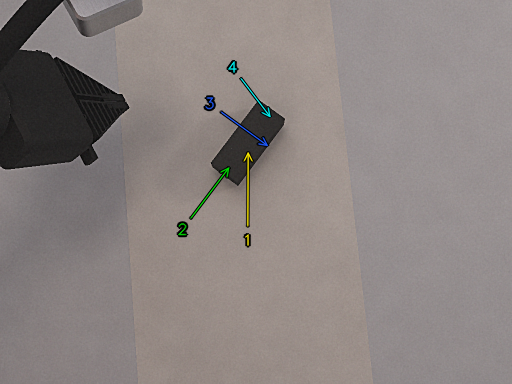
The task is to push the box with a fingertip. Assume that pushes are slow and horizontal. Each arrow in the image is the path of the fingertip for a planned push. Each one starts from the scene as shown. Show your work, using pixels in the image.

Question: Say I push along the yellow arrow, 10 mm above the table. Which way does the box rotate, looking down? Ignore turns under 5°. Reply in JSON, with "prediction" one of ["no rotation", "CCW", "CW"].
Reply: Center of mass: (248, 143)
Path: (247, 226) to (248, 153)
The line of the push goes through the center of mass.
The fingertip meets that side 54° from head-on, so it slides along it, and the force ends up left of the center of mass.
That turns it clockwise.
Answer: {"prediction": "CW"}

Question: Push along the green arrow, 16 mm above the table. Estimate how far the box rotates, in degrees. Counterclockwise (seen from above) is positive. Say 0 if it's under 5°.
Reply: Center of mass: (248, 143)
Path: (190, 218) to (228, 168)
The line of the push goes through the center of mass.
That leaves almost no lever to turn it.
Answer: 0
